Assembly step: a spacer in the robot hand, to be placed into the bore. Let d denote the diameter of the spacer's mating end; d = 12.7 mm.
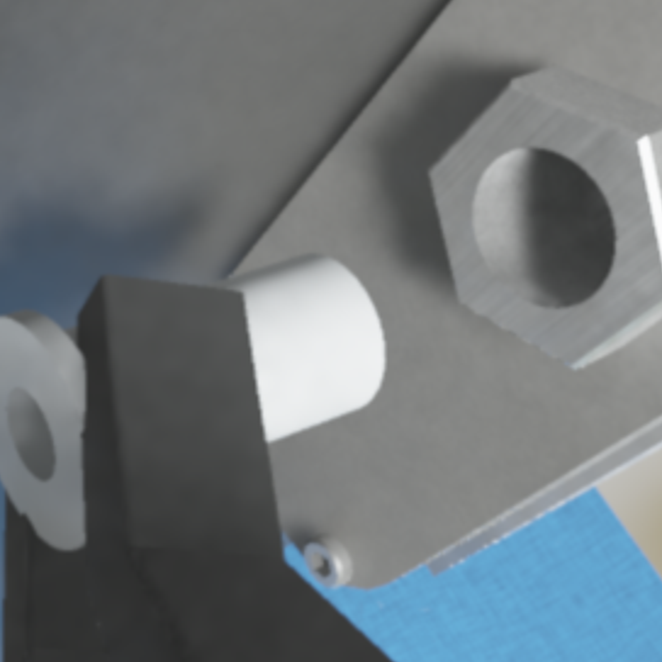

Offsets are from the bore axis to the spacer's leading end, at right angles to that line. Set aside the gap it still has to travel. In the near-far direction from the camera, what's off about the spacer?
It's too far from the camera.
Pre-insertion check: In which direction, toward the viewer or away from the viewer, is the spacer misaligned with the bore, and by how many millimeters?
Away from the viewer, 7.9 mm
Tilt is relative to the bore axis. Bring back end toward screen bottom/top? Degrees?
Toward screen bottom, 4°
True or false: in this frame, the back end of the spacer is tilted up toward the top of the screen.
True
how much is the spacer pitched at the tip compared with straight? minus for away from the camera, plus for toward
+3°
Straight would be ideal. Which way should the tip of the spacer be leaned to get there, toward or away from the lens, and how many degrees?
Away from the lens, 3°
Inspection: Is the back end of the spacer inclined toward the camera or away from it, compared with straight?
The back end is inclined 3° away from the camera.
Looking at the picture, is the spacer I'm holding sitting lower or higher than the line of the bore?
lower
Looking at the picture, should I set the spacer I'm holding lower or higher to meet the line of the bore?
higher
